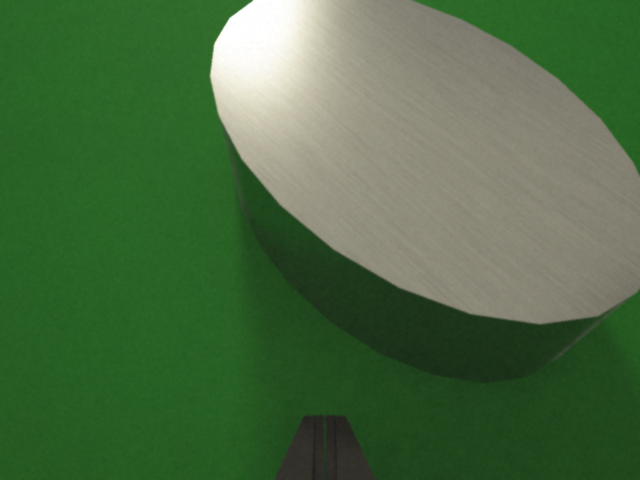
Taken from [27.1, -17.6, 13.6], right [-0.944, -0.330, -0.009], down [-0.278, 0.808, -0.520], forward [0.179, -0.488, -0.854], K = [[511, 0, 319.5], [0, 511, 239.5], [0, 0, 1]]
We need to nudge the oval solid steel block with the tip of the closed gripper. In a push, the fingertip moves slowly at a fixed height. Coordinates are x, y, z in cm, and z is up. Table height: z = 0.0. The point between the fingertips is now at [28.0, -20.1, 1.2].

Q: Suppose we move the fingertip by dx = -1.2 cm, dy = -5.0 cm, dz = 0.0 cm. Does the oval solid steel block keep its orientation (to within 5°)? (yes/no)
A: no

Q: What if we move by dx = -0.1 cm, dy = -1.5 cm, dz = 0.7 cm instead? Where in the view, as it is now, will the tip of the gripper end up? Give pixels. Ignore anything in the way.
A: [350, 352]
